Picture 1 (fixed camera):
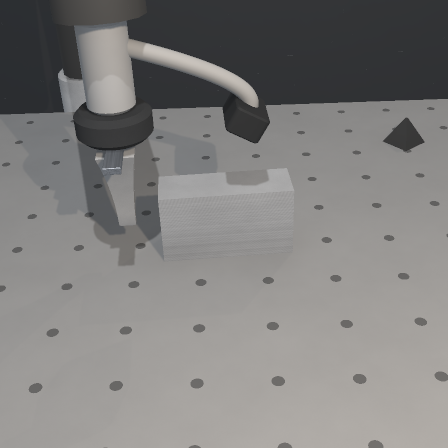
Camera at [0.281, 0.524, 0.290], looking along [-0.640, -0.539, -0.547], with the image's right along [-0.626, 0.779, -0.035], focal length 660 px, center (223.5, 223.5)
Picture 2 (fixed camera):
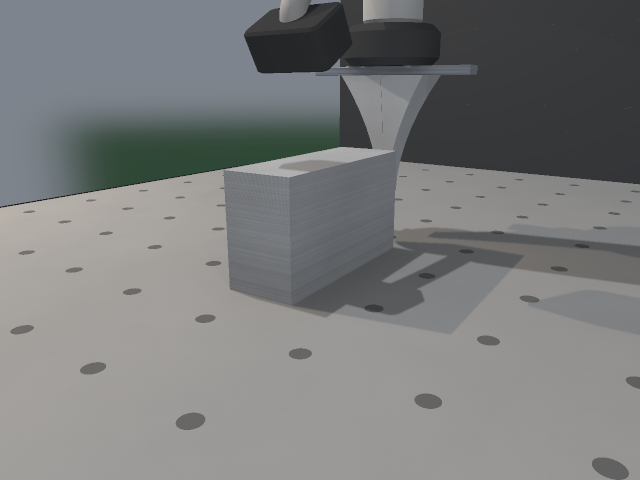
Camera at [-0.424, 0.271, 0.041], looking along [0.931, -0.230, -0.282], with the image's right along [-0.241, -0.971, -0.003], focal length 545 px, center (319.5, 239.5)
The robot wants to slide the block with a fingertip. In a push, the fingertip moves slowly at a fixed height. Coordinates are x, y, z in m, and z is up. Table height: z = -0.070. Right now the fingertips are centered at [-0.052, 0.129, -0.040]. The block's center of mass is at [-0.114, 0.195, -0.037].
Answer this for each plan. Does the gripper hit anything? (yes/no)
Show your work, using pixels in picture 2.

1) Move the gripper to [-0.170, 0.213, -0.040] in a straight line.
Path of the gripper's tip: [387, 193] to [311, 247]
Height above the table: 0.030 m to 0.030 m
After 0.022 m, a finger hits the block at [373, 149].
Answer: yes
